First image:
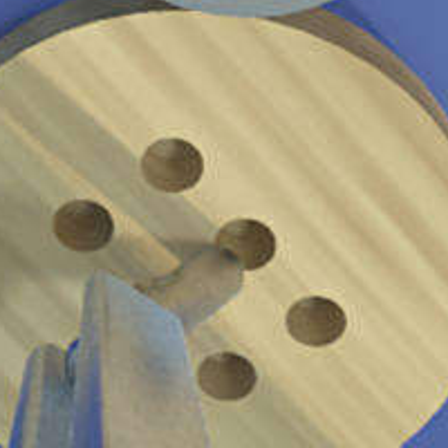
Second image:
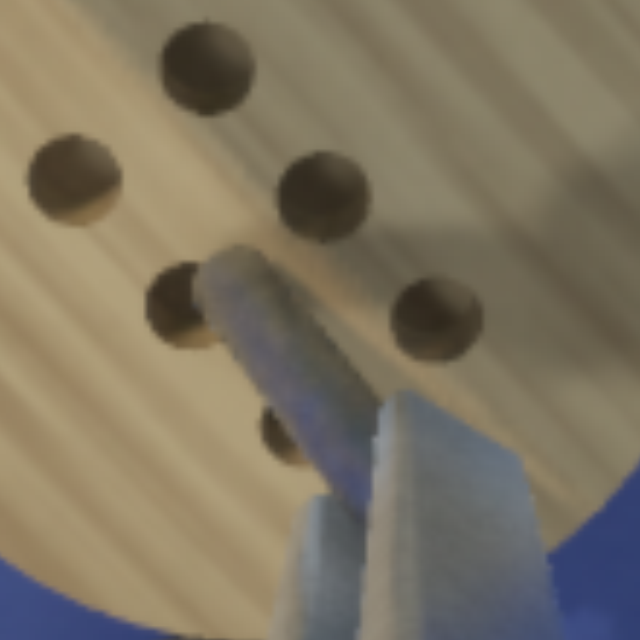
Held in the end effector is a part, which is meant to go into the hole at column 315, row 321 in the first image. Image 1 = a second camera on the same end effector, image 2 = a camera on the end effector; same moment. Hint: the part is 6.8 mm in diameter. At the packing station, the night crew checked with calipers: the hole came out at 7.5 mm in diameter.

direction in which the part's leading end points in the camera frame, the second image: [-0.46, -0.36, 0.81]

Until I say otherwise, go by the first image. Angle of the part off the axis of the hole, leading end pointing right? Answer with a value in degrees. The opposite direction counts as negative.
22

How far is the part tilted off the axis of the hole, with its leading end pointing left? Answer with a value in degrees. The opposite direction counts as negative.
-22
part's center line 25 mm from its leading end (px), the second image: [368, 460]

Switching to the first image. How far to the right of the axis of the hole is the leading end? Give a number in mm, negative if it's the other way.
-11.2
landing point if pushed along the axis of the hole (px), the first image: [220, 264]

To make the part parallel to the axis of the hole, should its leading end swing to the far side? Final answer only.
no

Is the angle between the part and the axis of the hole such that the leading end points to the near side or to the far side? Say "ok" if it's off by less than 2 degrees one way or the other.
far side

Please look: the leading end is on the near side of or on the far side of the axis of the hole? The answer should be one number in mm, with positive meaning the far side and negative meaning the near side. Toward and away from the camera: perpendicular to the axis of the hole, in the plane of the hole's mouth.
-8.5

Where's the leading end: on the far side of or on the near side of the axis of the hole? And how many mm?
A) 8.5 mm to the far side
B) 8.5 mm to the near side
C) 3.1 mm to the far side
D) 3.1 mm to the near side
B
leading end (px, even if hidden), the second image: [227, 276]
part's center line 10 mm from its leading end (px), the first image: [186, 297]
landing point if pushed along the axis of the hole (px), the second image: [227, 271]
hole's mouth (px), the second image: [74, 180]
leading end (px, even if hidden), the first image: [220, 271]

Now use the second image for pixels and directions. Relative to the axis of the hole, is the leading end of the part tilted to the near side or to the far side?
near side

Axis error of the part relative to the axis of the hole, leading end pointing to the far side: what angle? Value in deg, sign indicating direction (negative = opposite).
-13

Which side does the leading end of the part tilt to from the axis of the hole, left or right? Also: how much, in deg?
left, 25 degrees

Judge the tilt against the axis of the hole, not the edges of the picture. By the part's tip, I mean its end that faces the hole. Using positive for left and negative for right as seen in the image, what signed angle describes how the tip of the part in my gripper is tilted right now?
25°
